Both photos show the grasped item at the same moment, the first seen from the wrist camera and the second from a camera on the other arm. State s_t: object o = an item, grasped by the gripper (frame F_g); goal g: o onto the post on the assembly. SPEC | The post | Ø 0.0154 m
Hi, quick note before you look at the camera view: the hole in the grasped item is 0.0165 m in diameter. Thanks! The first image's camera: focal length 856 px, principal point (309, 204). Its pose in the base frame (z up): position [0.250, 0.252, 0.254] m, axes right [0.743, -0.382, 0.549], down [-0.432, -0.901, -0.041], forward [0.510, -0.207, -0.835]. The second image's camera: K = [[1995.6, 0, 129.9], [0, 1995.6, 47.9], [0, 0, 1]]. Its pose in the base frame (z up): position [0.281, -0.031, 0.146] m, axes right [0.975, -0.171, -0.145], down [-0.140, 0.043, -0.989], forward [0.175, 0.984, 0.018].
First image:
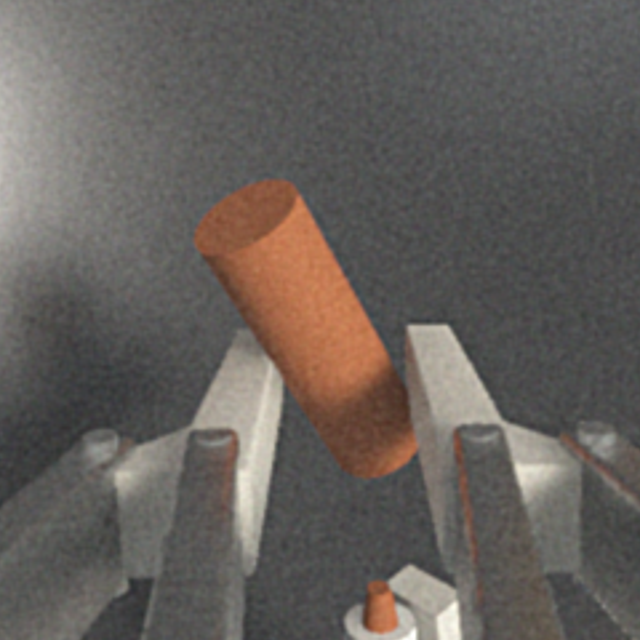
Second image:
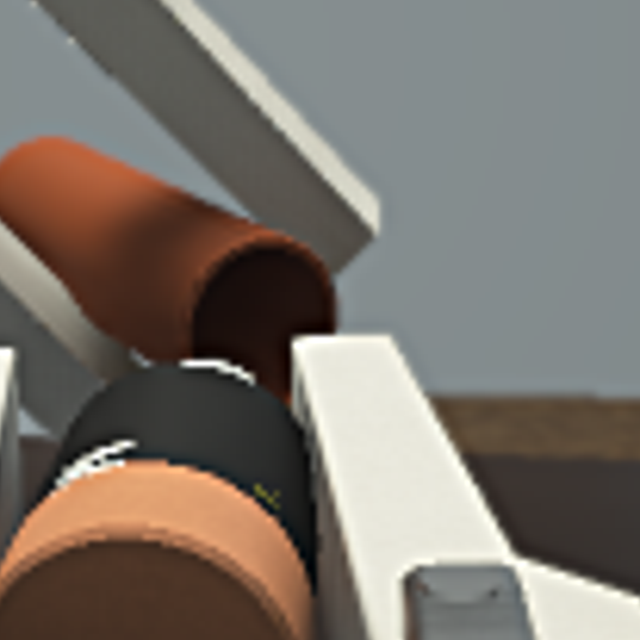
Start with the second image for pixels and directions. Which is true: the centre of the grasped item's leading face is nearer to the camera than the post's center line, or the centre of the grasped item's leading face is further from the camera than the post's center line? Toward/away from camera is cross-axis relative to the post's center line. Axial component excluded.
further

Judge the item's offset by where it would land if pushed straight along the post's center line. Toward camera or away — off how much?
0.9 mm away from the camera.

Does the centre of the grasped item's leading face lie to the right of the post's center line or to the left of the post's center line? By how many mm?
right, 2.7 mm

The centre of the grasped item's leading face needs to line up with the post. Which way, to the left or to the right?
left

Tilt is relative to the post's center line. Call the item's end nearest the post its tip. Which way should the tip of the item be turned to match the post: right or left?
Left

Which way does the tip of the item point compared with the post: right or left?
Right

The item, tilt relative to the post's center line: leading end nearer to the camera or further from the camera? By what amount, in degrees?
nearer, 9°

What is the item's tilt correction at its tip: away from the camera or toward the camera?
The tip needs 9° away from the camera.
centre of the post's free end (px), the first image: (379, 587)
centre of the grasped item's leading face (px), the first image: (378, 437)
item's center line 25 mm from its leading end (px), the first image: (326, 351)
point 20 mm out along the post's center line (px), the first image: (377, 493)
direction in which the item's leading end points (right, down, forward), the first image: [0.42, 0.76, 0.49]
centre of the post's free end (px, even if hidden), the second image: (210, 409)
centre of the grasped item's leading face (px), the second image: (261, 326)
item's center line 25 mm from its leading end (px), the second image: (156, 268)
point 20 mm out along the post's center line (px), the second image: (229, 340)
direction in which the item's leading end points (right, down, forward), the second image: [0.42, 0.14, -0.90]
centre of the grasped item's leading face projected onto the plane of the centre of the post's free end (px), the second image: (238, 427)
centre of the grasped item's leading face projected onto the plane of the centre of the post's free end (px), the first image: (381, 579)

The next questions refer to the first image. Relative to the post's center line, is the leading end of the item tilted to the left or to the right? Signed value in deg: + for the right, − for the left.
+21
